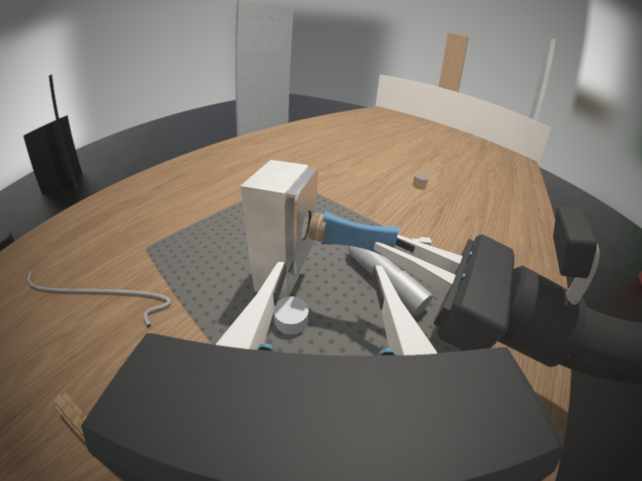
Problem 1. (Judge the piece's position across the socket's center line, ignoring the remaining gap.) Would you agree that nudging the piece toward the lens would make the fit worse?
Yes
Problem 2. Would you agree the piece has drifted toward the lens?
Yes
